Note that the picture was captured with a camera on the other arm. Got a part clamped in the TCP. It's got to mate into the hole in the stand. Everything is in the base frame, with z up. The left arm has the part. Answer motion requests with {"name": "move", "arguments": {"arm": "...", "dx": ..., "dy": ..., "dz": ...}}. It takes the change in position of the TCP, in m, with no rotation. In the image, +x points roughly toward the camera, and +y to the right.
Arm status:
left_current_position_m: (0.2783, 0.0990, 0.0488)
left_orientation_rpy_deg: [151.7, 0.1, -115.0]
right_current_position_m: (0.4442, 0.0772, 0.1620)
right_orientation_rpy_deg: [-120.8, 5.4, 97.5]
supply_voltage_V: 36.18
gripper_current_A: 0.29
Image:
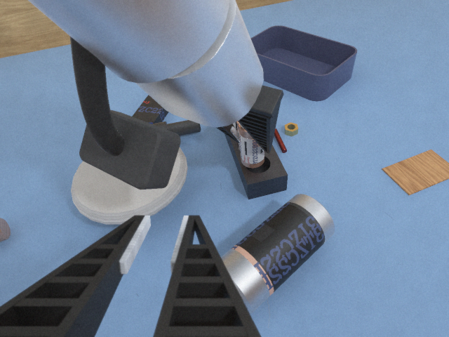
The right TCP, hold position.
{"name": "move", "arguments": {"arm": "right", "dx": 0.0000, "dy": 0.0000, "dz": 0.0000}}
